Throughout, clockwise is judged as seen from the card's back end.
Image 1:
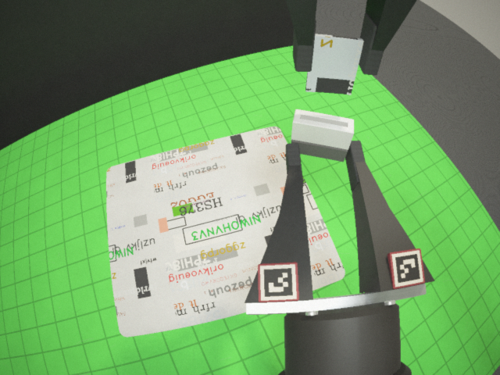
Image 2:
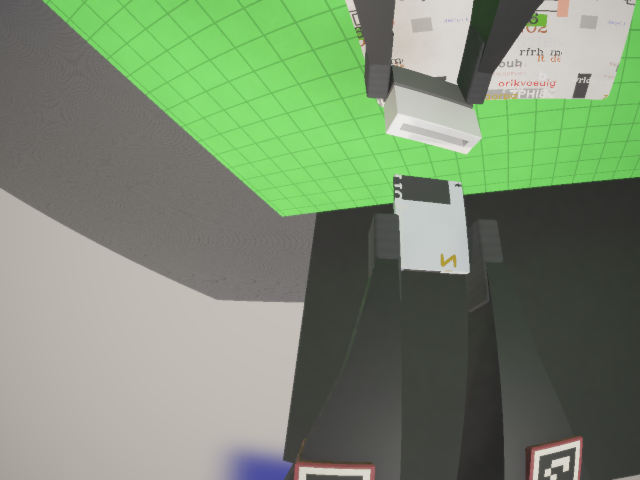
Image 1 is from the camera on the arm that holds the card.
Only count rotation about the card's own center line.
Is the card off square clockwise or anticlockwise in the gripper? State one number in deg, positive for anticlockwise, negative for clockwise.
-3
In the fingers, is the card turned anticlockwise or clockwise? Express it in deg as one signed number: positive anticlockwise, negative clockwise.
-3
